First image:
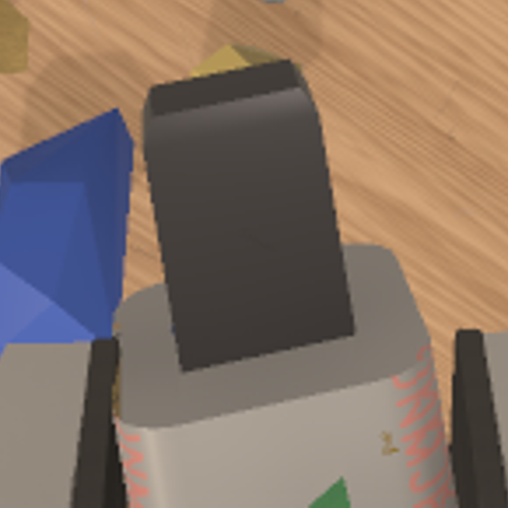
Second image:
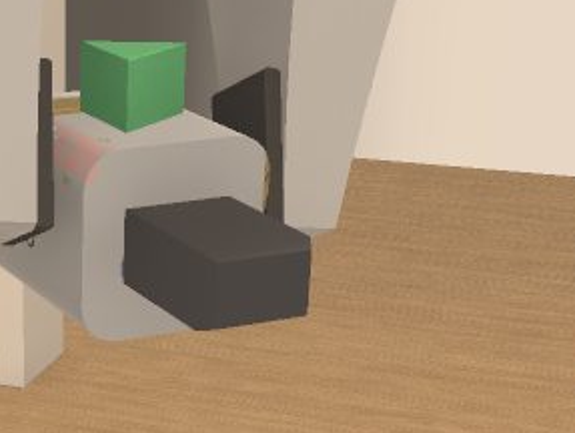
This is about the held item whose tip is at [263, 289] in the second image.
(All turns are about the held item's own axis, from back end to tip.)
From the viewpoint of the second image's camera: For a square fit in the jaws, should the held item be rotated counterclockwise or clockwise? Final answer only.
clockwise
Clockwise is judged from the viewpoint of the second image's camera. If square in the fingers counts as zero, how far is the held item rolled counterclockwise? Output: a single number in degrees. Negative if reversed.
6
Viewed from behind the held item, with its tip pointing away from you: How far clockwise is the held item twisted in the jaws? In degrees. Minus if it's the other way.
6
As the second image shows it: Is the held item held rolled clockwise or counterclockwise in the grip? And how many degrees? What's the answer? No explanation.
6° counterclockwise
